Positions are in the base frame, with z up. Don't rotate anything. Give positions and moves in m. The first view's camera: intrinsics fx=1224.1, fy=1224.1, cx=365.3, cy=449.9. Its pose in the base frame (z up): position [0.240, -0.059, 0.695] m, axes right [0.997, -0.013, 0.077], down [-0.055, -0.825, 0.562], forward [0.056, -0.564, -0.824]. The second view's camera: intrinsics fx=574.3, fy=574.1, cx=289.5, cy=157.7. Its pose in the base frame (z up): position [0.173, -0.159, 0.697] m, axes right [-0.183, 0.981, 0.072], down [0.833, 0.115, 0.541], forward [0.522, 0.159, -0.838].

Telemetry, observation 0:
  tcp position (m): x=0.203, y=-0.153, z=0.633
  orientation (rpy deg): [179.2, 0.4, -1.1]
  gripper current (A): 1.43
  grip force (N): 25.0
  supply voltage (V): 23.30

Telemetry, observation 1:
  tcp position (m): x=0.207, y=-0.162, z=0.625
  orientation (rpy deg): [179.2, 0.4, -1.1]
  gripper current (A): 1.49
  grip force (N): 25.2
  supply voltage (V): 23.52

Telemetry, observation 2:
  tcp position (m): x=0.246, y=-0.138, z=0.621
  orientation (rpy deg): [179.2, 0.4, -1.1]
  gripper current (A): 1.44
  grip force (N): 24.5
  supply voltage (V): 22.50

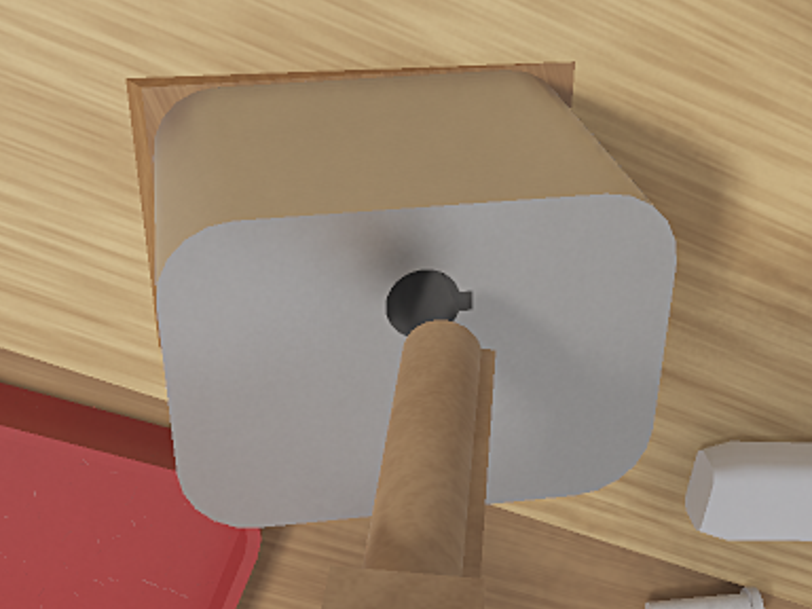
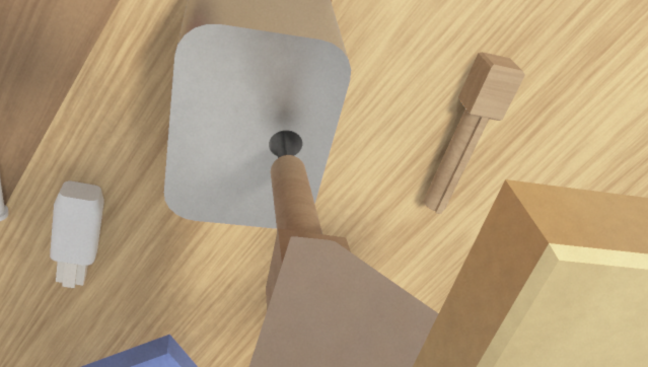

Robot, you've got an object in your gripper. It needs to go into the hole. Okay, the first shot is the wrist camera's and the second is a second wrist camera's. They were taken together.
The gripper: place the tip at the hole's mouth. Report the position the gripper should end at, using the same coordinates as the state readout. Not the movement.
x=0.245, y=-0.138, z=0.608
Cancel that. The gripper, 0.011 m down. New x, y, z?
x=0.246, y=-0.138, z=0.610
